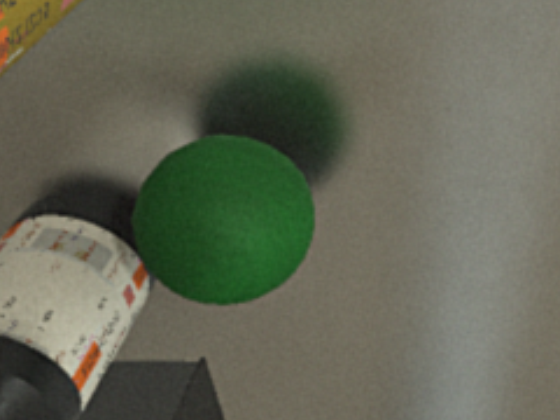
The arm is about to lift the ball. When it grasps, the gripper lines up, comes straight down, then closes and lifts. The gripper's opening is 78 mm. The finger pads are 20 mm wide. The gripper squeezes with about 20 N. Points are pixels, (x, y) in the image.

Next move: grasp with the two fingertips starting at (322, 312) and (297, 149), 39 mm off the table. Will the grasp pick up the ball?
No.
